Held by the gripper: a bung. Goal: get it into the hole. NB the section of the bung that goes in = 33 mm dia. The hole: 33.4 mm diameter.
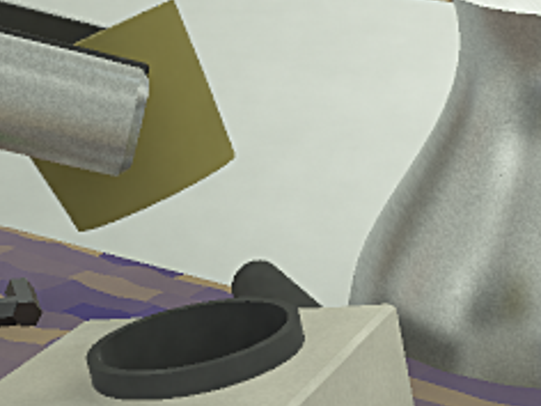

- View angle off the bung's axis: 84°
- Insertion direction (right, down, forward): [0.15, 0.93, 0.33]
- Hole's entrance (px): [193, 334]
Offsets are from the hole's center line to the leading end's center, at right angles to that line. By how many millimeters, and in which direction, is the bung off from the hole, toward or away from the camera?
10.6 mm away from the camera
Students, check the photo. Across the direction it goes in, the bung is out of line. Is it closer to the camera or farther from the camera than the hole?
Farther
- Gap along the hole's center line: 23.5 mm
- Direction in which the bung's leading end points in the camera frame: [0.40, 0.87, 0.27]
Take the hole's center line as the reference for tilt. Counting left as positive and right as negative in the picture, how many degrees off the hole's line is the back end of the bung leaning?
14°
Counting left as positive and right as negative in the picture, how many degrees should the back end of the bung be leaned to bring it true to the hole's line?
-14°
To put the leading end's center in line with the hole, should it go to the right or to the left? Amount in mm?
Right, 0.6 mm
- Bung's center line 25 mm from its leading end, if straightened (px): [124, 50]
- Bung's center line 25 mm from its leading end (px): [89, 60]
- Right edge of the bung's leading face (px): [235, 154]
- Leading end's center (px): [157, 192]
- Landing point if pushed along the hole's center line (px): [186, 317]
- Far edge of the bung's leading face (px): [157, 182]
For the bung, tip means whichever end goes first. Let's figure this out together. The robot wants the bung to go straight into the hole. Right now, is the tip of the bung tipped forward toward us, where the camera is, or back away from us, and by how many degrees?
Forward toward us, 6 degrees.
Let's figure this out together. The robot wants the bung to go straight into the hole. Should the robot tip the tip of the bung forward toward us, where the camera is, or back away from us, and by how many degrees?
Back away from us, 6 degrees.
